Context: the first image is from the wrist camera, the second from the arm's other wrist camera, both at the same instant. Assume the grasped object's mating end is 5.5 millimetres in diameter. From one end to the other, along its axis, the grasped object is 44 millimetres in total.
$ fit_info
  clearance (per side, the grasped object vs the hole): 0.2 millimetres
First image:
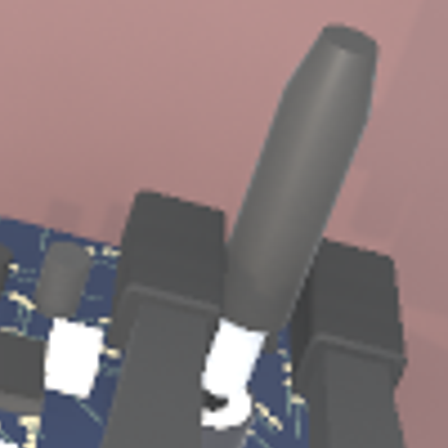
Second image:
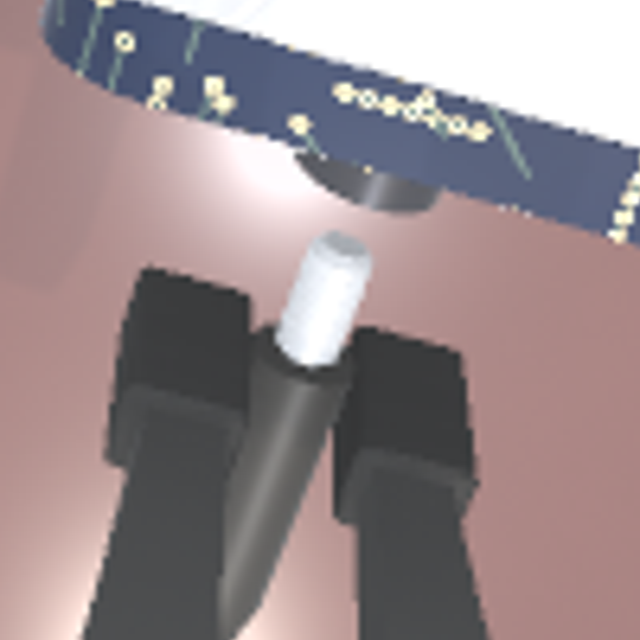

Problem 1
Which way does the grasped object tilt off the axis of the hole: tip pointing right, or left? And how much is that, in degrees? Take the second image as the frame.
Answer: 0°
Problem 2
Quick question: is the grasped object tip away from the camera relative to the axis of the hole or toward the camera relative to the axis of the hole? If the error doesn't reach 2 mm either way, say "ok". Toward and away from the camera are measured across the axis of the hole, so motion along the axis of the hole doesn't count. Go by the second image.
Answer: toward
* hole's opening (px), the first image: (204, 394)
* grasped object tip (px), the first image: (218, 385)
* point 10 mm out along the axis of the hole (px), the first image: (230, 325)
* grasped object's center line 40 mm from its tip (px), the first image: (337, 74)
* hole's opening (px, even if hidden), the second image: (366, 171)
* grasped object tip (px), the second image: (345, 244)
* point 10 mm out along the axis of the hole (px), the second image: (328, 271)
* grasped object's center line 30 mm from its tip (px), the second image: (237, 525)
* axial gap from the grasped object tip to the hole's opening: 4.8 mm
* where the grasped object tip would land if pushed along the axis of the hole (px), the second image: (364, 195)
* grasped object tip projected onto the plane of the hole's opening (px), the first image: (206, 418)
